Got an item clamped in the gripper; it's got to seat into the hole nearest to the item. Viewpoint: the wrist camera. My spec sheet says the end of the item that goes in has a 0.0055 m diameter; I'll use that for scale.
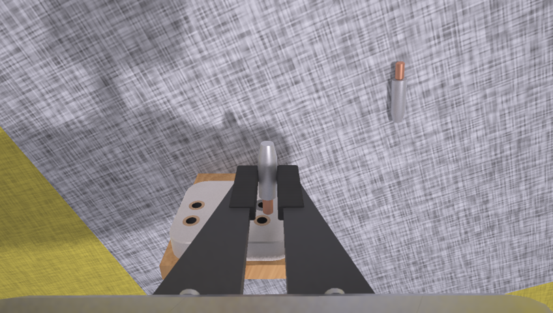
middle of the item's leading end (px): (268, 212)
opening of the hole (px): (262, 220)
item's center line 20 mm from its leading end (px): (267, 180)
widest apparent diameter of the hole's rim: 11 px
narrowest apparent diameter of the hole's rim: 7 px
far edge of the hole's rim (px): (262, 216)
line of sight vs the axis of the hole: 51°
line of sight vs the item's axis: 52°
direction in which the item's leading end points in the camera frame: [0.00, 0.89, 0.45]
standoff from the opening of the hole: 7.0 mm
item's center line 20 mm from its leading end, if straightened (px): (267, 179)
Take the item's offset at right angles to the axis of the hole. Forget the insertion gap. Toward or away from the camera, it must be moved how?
Away from the camera
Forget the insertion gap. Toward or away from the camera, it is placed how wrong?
Too much toward the camera
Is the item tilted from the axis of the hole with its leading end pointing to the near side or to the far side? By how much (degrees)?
0°
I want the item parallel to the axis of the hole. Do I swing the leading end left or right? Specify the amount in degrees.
0°
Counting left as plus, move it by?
3.3 mm
